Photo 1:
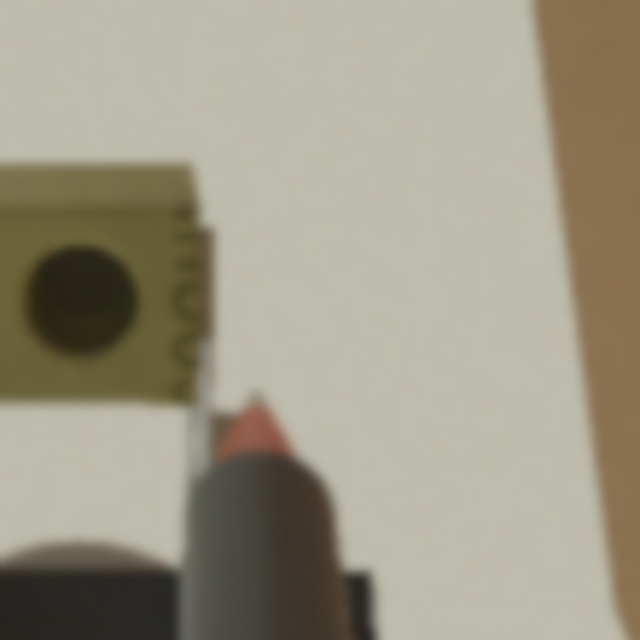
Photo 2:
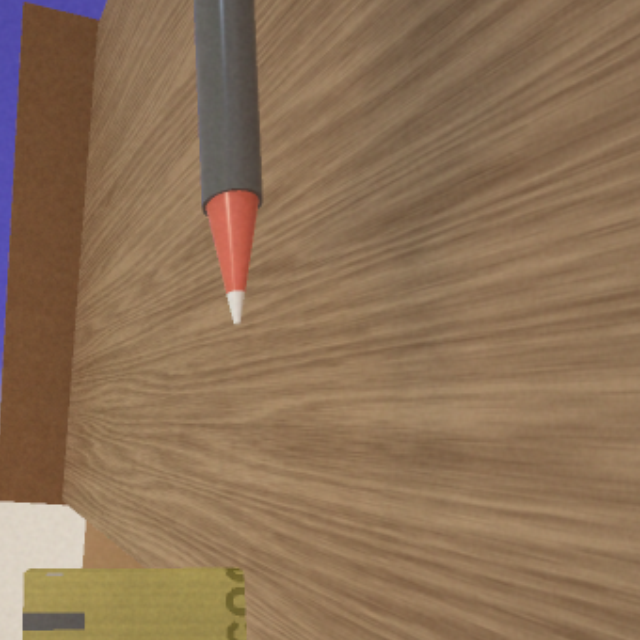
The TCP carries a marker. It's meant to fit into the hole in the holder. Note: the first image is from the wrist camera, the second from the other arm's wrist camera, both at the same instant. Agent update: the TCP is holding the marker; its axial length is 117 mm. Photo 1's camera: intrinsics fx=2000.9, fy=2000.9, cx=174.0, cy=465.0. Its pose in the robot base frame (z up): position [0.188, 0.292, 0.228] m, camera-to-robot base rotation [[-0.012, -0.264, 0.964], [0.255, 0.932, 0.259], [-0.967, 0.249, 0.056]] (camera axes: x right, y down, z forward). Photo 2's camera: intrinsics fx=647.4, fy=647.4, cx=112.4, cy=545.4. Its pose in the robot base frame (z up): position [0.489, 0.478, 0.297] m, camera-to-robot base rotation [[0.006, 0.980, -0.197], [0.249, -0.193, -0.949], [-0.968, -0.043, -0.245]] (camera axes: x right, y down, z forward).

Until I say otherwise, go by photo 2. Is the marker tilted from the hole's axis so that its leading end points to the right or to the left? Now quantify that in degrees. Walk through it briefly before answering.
Leading end at (237, 323)
50 mm back along its center line: (228, 123)
If it were straight, that would be at (229, 149)
The difference has a component of 1.8 px to the left
At about 4.0 px/mm, that's 1.8 / 4.0 = 0.4 mm
Its tail end leans asin(0.4 / 50) = 0° that way
So: 0 deg
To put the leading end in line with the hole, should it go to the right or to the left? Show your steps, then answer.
Leading end at (237, 323), hole at (156, 578)
Gap along the axis ≈ 63.6 mm
Pushed straight in, it lands at (248, 579)
Its miss has a component of 91.9 px to the right
Scale that way ≈ 4.46 px/mm
Offset = 91.9 / 4.46 = 20.6 mm
So: left
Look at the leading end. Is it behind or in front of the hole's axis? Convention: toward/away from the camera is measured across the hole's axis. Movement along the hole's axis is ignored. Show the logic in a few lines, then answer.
Leading end at (237, 323), hole at (156, 578)
Gap along the axis ≈ 63.6 mm
Pushed straight in, it lands at (248, 579)
Its miss has a component of 2.6 px away from the viewer
Scale that way ≈ 0.65 px/mm
Offset = 2.6 / 0.65 = 4.0 mm
So: behind
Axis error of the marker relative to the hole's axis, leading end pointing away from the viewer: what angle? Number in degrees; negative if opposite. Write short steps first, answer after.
Leading end at (237, 323)
50 mm back along its center line: (228, 123)
If it were straight, that would be at (229, 149)
The difference has a component of 29.7 px toward the viewer
At about 3.17 px/mm, that's 29.7 / 3.17 = 9.4 mm
Its tail end leans asin(9.4 / 50) = 11° that way, so its leading end points away from the viewer
So: 11
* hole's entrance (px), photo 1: (81, 301)
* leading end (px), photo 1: (254, 395)
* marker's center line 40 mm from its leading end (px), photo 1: (262, 570)
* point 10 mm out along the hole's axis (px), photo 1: (79, 314)
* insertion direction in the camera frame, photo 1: [-0.02, -0.26, 0.96]
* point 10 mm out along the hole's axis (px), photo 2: (156, 535)
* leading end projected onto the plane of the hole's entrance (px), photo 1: (230, 292)
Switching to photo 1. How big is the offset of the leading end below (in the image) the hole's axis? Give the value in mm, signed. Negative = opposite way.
-1.2
